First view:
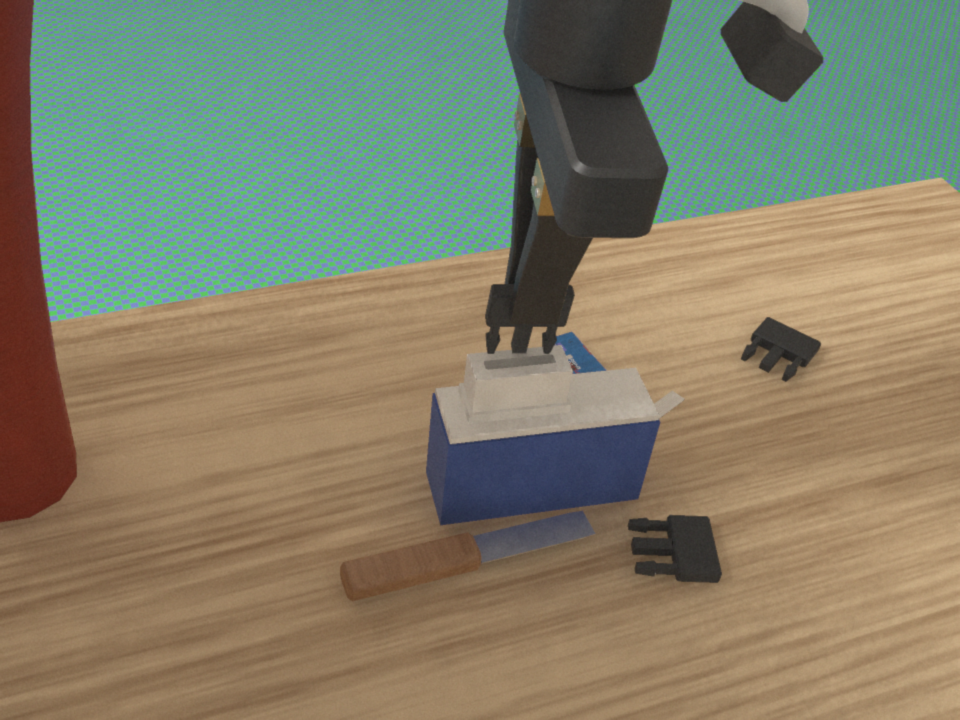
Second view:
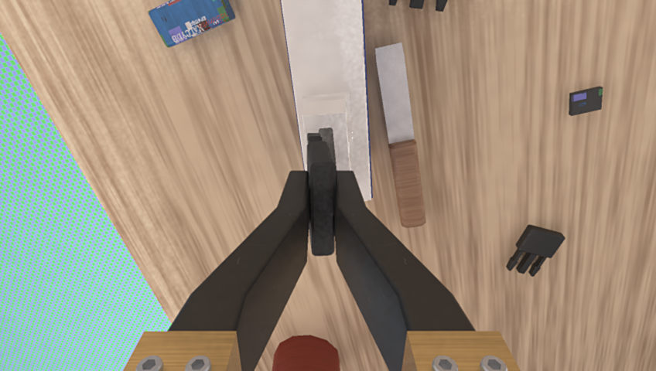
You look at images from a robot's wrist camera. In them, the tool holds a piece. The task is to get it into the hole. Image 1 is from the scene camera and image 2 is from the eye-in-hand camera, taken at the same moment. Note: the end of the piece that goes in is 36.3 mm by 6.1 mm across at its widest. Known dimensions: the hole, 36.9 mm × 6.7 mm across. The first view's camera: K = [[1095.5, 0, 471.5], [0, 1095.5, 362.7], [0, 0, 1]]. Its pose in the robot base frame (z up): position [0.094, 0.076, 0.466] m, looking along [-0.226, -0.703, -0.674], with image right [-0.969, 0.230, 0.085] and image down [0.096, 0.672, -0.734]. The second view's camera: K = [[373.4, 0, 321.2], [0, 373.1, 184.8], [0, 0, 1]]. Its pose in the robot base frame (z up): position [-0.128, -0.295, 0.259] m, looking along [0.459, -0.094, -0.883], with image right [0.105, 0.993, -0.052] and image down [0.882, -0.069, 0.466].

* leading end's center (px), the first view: [518, 349]
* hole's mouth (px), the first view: [519, 361]
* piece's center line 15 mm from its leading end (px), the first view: [523, 330]
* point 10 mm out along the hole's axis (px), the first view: [522, 347]
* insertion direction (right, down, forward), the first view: [-0.08, 0.73, 0.67]
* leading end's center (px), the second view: [313, 165]
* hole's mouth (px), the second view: [329, 164]
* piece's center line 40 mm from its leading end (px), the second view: [322, 207]
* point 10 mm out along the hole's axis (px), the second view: [328, 173]
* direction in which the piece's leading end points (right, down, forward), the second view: [-0.10, -0.44, 0.89]
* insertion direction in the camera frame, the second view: [0.05, -0.47, 0.88]
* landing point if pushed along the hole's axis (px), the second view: [314, 163]
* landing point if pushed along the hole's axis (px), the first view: [517, 352]

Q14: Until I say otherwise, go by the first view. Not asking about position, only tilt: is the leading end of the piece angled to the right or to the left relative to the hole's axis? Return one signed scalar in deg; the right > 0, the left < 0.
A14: -4

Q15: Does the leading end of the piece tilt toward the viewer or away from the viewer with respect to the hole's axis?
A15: away

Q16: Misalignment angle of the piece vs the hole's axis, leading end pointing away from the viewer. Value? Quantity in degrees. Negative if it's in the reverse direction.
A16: 8

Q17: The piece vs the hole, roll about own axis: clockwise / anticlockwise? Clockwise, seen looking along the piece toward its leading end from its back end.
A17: clockwise

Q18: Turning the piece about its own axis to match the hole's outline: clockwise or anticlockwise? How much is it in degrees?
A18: anticlockwise, 6 degrees

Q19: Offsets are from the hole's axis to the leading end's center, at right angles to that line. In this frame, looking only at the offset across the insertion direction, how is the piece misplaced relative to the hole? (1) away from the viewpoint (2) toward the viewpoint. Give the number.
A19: 1

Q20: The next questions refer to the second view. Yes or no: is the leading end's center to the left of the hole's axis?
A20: yes

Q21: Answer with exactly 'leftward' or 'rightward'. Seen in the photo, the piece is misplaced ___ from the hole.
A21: leftward
